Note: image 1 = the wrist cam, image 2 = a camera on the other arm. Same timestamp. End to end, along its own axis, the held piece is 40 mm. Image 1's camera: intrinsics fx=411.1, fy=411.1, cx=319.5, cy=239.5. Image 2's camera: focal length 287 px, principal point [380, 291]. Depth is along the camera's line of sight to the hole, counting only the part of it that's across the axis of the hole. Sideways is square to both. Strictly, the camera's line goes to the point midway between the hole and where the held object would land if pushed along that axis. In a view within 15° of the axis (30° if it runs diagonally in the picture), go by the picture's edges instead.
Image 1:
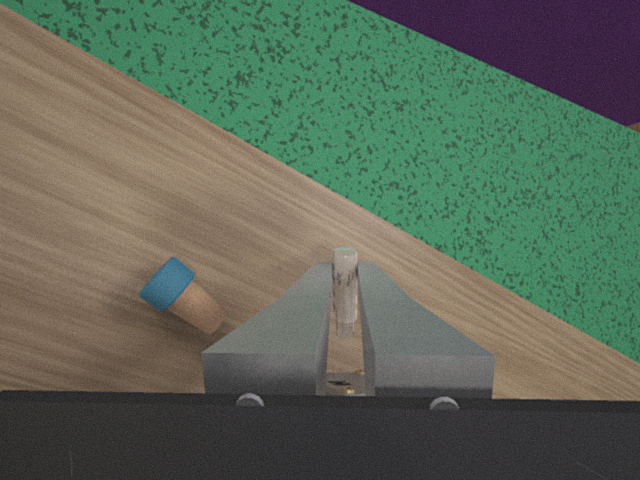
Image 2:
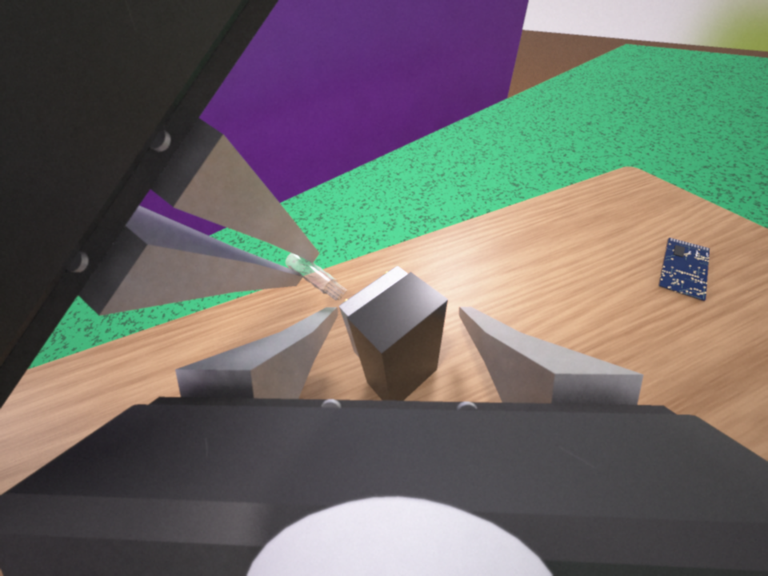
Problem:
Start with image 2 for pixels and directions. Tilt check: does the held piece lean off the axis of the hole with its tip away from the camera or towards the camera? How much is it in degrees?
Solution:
away, 20.0°

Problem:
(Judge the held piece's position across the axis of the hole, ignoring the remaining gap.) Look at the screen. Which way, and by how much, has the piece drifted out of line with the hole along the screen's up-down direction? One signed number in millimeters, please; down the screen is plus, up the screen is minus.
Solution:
-2.0 mm

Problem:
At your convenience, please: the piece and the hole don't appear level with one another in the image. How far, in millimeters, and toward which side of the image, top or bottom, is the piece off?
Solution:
Toward the top, 2.0 mm

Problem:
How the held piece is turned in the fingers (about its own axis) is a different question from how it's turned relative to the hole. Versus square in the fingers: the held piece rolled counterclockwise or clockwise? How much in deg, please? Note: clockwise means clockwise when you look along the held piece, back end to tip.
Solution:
Can't tell exactly from this view: probably between 13.0° clockwise and 19.0° counterclockwise. A closer look or another angle would help.

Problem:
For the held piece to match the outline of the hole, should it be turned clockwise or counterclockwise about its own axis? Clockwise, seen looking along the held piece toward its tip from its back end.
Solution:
counterclockwise

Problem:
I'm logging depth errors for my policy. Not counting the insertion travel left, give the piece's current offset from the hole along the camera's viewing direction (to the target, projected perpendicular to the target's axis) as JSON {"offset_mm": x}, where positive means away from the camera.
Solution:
{"offset_mm": 3.2}

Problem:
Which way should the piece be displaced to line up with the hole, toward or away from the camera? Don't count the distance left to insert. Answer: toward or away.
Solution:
toward

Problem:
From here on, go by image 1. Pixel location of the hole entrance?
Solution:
[339, 383]

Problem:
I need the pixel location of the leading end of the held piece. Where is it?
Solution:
[345, 334]

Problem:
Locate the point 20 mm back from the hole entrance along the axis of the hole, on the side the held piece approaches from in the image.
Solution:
[342, 338]

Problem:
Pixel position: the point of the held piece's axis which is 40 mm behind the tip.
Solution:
[344, 252]

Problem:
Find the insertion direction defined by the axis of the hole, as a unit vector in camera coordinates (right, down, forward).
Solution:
[-0.07, 0.99, -0.13]

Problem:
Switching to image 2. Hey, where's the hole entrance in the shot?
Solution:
[359, 317]

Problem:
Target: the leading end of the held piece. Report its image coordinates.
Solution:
[342, 295]

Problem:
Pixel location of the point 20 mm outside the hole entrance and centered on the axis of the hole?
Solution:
[339, 297]

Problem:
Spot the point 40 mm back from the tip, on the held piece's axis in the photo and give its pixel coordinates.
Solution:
[293, 259]

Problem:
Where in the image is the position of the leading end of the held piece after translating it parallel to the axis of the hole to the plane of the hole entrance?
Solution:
[363, 316]

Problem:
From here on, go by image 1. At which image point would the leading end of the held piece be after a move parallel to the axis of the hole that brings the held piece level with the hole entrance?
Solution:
[342, 381]

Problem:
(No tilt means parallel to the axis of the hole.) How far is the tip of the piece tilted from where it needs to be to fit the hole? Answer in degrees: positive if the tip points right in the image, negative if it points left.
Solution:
+3.4°

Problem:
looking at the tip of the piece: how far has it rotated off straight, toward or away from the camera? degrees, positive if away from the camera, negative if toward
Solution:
+21.0°

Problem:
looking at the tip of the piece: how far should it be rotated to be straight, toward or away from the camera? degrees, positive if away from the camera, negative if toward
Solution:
-21.0°

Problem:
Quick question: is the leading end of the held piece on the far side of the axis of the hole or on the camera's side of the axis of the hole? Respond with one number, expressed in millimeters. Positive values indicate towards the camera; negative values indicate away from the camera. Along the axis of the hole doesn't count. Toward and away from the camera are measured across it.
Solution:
-3.5

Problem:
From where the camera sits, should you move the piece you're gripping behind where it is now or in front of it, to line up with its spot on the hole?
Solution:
In front
